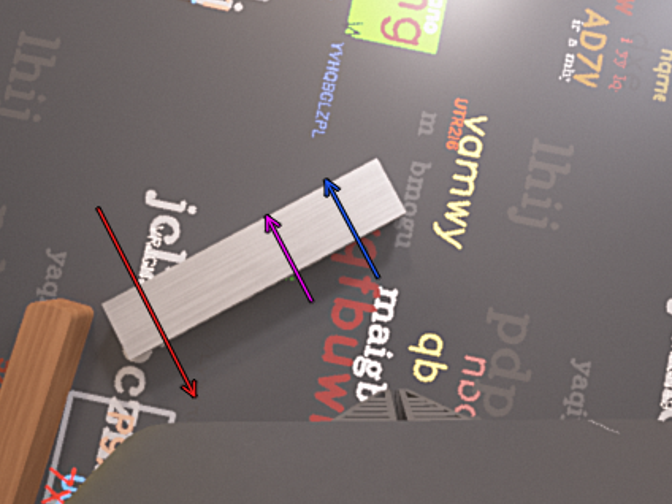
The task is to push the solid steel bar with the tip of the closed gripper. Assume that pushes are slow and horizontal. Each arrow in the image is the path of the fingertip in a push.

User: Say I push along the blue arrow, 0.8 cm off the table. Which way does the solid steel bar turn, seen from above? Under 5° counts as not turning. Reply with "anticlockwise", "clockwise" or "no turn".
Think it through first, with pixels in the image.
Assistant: The push goes from (377, 277) to (326, 180).
In the image, it goes mostly up.
The center of mass is at (260, 257).
The push's line passes right of the center of mass.
Pushing up, right of the center of mass, turns it counterclockwise.
Answer: anticlockwise
